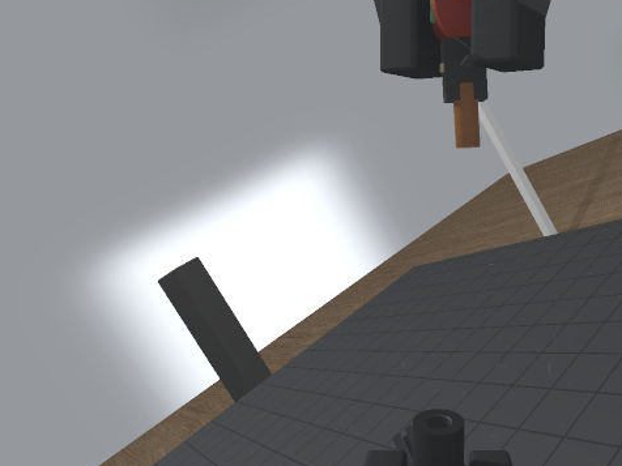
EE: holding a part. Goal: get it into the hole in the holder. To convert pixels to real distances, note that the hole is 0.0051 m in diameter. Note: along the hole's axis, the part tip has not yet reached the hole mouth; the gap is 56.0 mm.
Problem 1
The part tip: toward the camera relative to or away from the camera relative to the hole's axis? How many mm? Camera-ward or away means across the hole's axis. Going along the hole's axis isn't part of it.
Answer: 3.5 mm toward
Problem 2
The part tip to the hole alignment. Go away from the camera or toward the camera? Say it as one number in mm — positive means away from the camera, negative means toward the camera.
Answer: 3.5
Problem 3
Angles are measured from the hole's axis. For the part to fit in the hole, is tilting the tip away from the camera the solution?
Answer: Yes
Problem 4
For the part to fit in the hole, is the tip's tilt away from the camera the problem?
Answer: No
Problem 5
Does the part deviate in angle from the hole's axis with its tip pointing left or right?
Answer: Right
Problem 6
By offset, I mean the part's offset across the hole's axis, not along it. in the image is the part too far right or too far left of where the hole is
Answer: too far right
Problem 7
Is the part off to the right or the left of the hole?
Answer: It's off to the right.
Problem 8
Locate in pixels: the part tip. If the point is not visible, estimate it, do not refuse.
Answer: [468, 147]
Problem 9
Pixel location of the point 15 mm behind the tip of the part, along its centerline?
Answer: [463, 67]
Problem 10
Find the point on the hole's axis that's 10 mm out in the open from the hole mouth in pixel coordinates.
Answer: [439, 374]
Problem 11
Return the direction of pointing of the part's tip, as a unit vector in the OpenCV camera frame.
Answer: [0.06, 1.00, 0.05]
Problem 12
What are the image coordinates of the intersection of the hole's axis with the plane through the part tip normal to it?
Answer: [441, 147]
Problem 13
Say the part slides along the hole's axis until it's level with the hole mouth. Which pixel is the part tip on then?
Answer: [463, 431]
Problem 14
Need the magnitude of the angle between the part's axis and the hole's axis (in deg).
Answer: 4.6
